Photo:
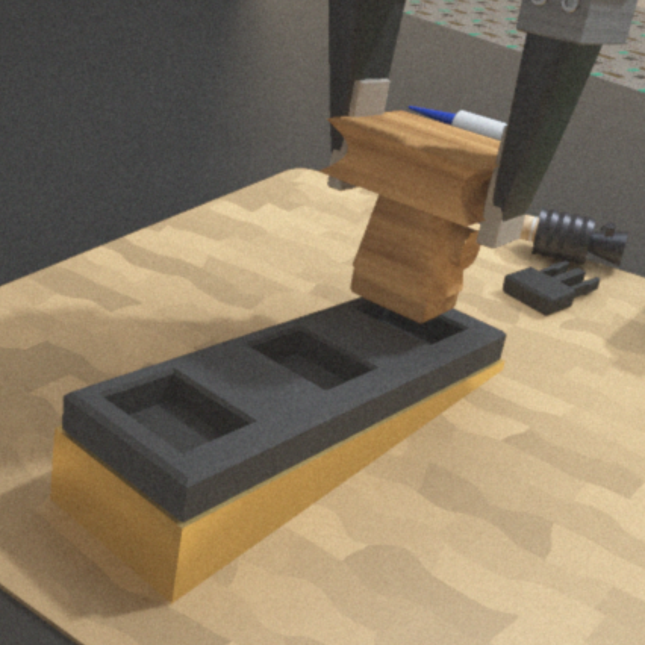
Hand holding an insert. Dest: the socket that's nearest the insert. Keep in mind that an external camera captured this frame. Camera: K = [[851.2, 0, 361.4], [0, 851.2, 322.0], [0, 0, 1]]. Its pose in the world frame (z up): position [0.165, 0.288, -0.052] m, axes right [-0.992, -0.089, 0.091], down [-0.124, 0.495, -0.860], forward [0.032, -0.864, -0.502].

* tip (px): (402, 300)
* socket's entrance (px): (411, 317)
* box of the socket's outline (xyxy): [356, 294, 465, 343]
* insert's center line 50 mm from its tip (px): (435, 142)
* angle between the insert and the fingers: 0°
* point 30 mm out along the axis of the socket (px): (430, 225)
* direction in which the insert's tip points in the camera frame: [-0.17, 0.89, 0.41]
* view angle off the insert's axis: 67°
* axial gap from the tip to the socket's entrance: 3.4 mm
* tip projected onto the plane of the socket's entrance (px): (400, 310)
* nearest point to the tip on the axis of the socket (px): (413, 307)
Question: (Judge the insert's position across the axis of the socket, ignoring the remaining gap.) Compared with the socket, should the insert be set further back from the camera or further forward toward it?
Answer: Further forward
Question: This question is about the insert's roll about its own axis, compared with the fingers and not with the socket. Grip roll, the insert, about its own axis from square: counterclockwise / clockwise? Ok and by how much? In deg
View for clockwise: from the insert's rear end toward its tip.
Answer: 0°
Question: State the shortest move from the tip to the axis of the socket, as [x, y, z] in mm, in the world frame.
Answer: [-3.6, 3.8, 0.1]
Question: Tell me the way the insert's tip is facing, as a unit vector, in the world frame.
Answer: [0.07, 0.10, -0.99]
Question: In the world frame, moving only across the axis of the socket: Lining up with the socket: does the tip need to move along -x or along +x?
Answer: -x
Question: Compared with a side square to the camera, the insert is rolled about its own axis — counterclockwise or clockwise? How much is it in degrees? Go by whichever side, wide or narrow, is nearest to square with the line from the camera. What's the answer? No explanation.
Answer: clockwise, 29°
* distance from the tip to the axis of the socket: 5.3 mm
